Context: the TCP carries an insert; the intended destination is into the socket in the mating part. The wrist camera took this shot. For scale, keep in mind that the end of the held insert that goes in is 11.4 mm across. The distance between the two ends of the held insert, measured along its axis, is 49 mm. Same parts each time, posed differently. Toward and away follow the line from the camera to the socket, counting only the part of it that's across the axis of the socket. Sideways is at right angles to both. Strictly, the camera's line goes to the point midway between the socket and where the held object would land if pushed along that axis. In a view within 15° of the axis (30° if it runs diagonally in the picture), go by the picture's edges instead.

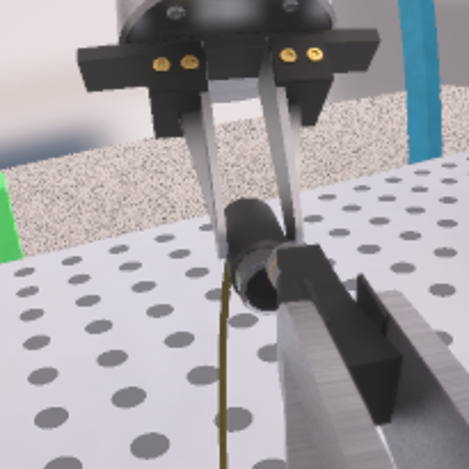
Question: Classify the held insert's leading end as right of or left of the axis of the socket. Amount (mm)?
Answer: right, 6.6 mm
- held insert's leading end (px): (288, 261)
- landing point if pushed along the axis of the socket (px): (280, 244)
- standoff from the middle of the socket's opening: 9.4 mm

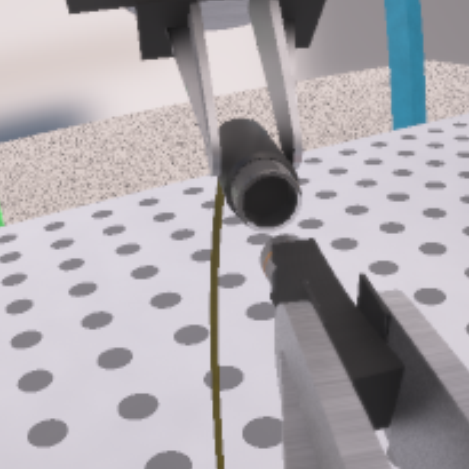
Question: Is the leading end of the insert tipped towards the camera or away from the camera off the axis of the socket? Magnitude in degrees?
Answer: towards, 4°
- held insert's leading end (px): (282, 253)
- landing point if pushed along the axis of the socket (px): (273, 236)
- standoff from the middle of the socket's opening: 8.8 mm

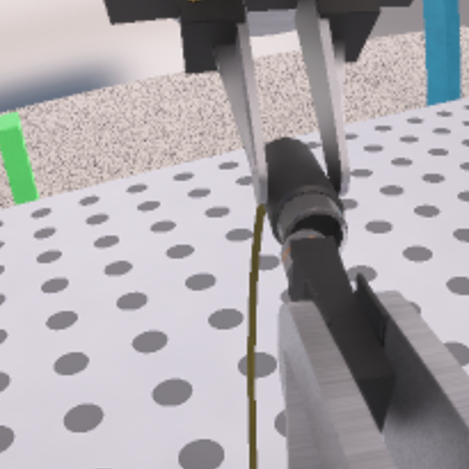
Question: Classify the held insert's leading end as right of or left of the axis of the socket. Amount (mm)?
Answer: left, 3.6 mm
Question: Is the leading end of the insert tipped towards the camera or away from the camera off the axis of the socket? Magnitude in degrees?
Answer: 0°
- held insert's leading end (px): (304, 248)
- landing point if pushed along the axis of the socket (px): (300, 240)
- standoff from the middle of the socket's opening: 3.7 mm

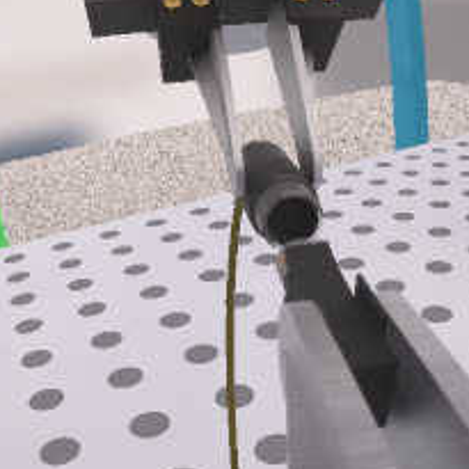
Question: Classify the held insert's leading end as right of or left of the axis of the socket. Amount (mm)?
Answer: left, 0.8 mm
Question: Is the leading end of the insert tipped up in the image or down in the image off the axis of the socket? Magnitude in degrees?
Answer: up, 1°
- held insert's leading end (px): (298, 258)
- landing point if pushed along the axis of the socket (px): (288, 240)
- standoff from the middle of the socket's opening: 10.1 mm

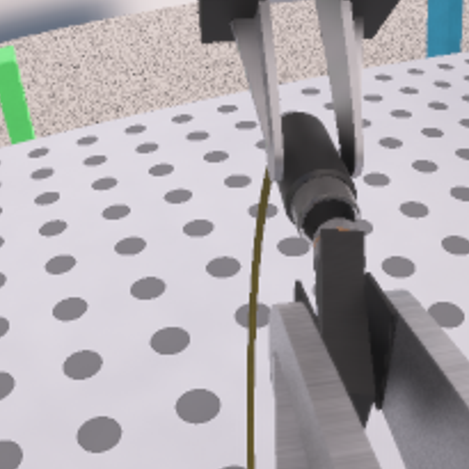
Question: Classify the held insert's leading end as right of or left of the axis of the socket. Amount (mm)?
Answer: right, 0.9 mm
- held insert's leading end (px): (338, 236)
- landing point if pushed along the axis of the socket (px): (330, 215)
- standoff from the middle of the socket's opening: 8.3 mm

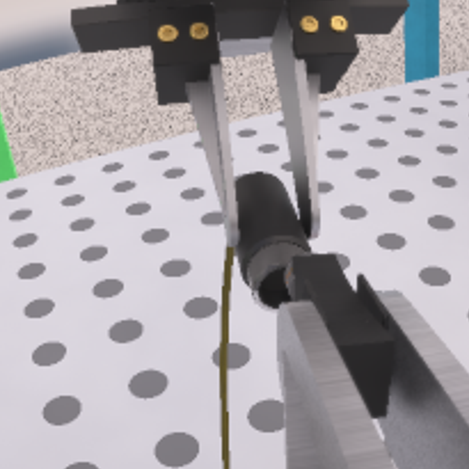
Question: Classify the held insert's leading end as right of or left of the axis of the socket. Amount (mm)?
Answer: right, 6.3 mm
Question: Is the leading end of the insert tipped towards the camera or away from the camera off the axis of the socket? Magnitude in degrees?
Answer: away, 18°
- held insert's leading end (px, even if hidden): (307, 273)
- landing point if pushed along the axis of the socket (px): (306, 269)
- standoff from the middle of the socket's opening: 1.8 mm

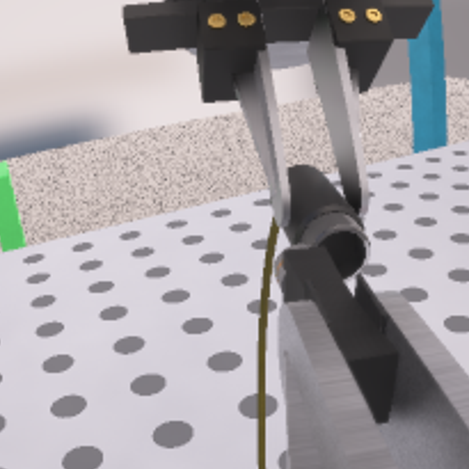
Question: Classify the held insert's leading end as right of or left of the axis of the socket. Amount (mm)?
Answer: left, 10.0 mm
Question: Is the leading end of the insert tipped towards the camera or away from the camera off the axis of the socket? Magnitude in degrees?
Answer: away, 2°
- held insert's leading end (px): (296, 264)
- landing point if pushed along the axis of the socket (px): (294, 260)
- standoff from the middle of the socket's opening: 2.4 mm

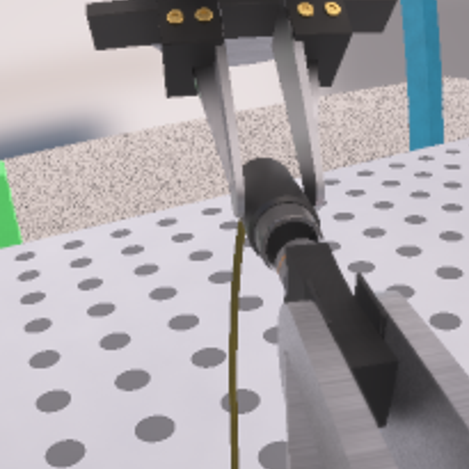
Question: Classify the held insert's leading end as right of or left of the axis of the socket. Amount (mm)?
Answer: 0.0 mm
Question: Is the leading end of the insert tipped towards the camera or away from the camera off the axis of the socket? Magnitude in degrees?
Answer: 0°
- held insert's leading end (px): (298, 258)
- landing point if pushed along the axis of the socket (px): (292, 246)
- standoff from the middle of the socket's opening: 6.6 mm
